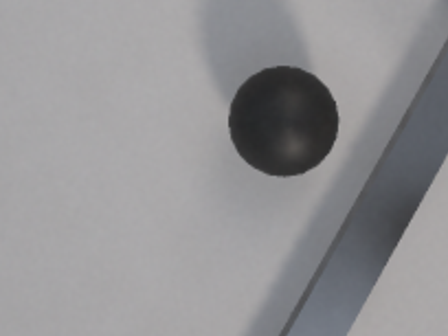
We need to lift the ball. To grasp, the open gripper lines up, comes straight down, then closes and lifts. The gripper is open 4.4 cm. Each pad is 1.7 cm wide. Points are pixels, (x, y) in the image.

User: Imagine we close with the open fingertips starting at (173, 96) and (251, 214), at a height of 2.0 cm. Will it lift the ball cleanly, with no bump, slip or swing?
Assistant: No.
